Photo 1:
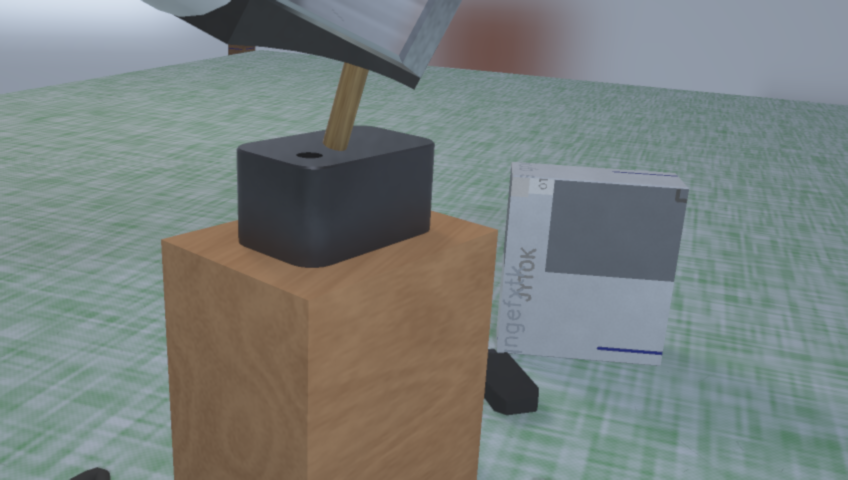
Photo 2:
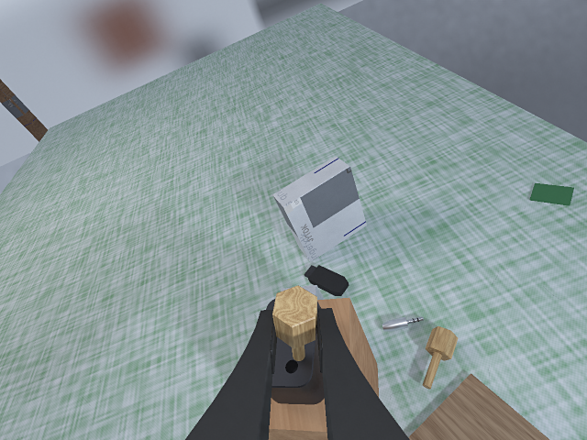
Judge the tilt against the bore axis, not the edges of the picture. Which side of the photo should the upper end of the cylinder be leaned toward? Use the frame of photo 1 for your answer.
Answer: The left.

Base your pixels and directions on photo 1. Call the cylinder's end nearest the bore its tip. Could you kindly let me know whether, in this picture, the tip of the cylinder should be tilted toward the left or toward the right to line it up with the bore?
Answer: The tip should be tilted toward the right.

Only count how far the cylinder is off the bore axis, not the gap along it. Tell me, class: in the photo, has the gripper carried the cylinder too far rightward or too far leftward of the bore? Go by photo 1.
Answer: It has carried it too far rightward.

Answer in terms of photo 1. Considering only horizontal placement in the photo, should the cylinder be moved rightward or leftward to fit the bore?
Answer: It should be moved leftward.

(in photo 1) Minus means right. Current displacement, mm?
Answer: -6 mm

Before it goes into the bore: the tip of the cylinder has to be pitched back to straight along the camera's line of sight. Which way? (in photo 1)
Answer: Toward the lens

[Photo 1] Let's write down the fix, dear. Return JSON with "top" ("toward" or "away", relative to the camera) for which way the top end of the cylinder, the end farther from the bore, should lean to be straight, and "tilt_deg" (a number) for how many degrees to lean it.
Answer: {"top": "away", "tilt_deg": 10}

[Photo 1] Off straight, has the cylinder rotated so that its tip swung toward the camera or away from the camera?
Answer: Away from the camera
